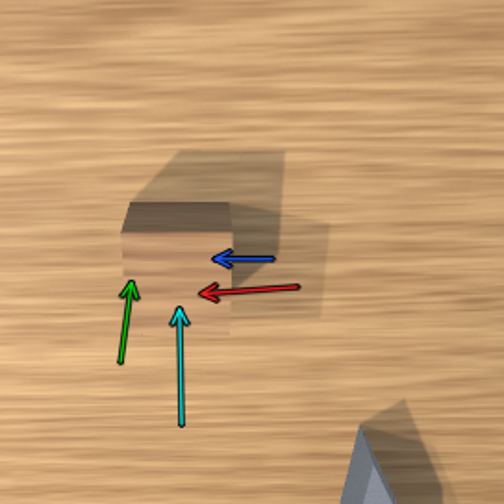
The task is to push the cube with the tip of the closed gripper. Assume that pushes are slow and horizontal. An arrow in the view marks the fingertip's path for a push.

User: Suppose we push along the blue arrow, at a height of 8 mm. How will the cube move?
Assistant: It slides along with almost no turn.
